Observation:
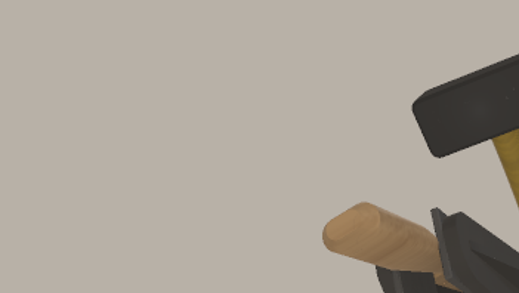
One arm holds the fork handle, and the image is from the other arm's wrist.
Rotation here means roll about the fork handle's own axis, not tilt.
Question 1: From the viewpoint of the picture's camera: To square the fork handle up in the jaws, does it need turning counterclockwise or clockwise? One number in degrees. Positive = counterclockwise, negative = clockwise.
-11

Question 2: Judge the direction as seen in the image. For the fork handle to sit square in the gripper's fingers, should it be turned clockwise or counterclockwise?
clockwise

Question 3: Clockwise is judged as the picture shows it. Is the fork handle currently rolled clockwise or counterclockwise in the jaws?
counterclockwise

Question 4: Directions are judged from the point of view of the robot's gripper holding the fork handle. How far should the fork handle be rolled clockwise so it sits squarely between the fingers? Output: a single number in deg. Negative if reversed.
-11
